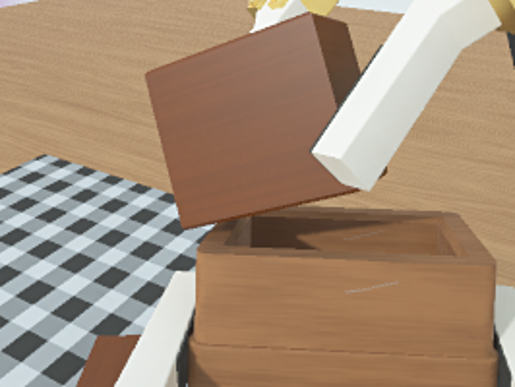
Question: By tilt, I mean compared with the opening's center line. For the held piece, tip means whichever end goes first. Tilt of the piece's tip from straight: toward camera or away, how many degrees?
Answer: Toward, 8°
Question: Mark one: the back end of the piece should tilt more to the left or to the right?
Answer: right
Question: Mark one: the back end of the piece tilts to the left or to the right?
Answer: left
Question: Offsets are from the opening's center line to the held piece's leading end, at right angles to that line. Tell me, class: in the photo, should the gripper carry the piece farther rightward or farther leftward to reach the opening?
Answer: It should carry it farther rightward.
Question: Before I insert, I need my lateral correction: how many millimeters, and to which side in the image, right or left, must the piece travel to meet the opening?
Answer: 15.9 mm, right
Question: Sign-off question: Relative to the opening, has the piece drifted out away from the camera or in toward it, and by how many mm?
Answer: In toward the camera, 9.8 mm
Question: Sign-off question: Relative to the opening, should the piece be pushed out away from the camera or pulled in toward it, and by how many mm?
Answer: Out away from the camera, 9.8 mm
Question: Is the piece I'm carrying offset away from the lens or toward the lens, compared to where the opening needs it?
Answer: It's offset toward the lens.
